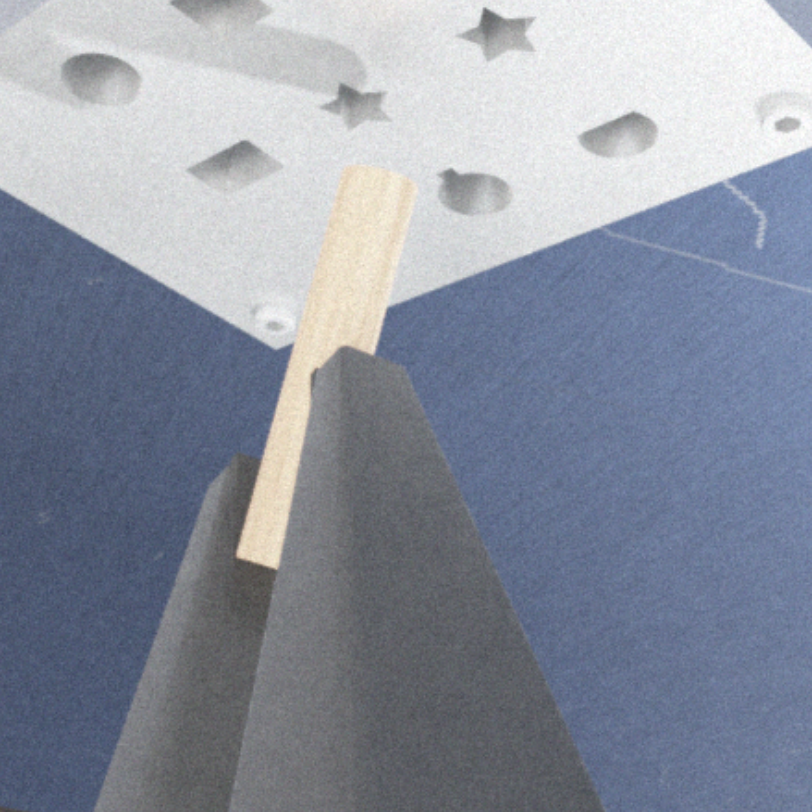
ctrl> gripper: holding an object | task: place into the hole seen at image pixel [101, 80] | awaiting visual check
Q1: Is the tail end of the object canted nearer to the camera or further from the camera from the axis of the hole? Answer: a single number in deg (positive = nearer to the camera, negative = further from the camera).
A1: -20
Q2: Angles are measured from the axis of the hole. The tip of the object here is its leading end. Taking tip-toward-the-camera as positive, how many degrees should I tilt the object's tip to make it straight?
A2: -20 degrees
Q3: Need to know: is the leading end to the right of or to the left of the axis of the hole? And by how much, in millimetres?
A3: 25.7 mm right
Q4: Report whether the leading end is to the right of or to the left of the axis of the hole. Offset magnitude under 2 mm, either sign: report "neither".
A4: Right
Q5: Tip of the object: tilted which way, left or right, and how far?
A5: 7° to the right
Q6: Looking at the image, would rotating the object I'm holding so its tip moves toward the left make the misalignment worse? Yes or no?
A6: No
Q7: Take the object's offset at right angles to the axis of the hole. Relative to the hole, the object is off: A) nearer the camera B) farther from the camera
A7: A
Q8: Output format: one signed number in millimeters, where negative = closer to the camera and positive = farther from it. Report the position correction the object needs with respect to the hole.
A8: 2.8
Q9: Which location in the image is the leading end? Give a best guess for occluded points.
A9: (380,179)
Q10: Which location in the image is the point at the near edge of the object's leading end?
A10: (383,169)
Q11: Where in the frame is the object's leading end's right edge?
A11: (417,189)
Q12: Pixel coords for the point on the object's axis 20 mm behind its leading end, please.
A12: (320,400)
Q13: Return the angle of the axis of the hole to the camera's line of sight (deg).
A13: 53
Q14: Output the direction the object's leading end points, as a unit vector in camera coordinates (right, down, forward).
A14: [0.27, -0.96, 0.10]
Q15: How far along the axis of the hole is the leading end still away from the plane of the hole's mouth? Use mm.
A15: 8.0 mm
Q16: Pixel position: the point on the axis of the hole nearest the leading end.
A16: (87,152)
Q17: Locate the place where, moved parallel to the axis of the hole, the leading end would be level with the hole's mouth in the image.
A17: (388,104)
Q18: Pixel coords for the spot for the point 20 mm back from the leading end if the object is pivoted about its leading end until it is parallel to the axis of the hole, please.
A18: (359,382)
